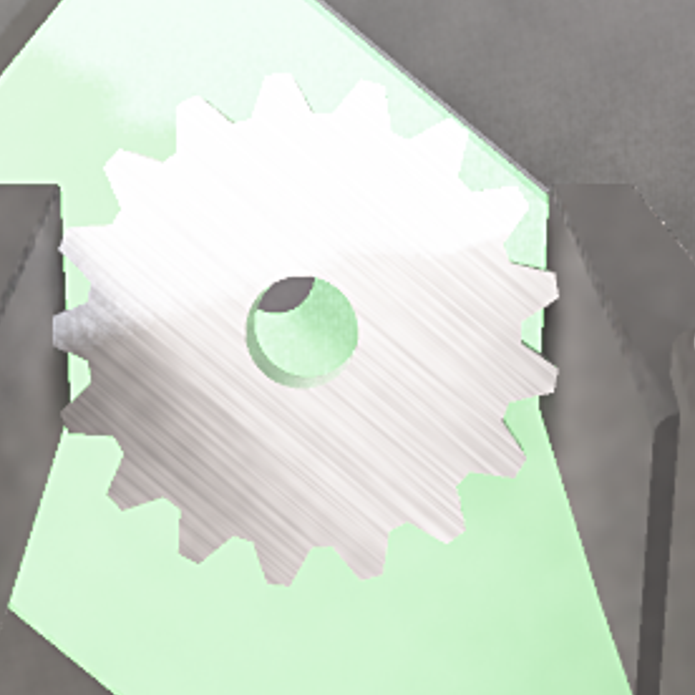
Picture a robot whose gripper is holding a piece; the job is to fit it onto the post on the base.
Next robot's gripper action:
Tilt the piece's back end 3.0° right, pivoting on its leading end. Shift the piece 3.3 mm left and 2.7 mm toward the top of the picture. Then guide it straight on.
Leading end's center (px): x=308, y=323
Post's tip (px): x=275, y=274
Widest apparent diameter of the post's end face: 78 px
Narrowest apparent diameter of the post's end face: 77 px
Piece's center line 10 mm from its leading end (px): x=301, y=332
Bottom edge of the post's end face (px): x=275, y=313
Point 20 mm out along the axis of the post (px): x=272, y=283
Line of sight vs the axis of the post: 2.6°

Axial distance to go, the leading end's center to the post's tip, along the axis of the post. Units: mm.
Hard to tell from nearly end-on: roughly 20 to 40 mm. A look from the side would help.
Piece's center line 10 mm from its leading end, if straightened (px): x=308, y=332
